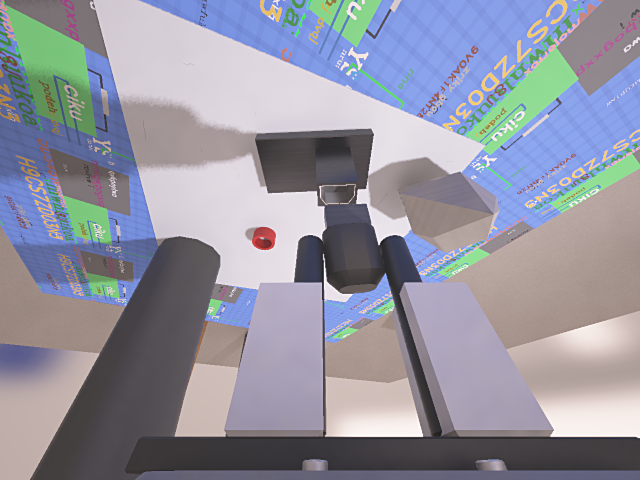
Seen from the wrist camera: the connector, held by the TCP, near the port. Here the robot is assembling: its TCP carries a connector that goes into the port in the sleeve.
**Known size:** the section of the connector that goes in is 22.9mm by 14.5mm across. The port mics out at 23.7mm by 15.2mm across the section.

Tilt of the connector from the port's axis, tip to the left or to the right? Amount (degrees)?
1° left
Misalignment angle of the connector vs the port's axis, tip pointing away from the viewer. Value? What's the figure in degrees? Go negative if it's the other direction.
-12
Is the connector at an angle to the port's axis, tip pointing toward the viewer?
Yes
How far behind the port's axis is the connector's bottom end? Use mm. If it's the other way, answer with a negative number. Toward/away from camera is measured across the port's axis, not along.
-12
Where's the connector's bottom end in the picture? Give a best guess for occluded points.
x=344, y=212
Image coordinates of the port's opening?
x=337, y=194
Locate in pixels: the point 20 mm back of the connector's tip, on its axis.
x=349, y=243
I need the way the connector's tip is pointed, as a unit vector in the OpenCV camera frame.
[-0.09, -0.85, 0.52]
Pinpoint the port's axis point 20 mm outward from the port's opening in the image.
x=339, y=213
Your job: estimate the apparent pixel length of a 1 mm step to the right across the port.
1.4
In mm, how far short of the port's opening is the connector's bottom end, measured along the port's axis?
34 mm
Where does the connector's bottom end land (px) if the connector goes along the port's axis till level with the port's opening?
x=338, y=179
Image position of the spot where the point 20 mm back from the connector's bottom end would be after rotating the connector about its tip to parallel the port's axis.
x=348, y=238
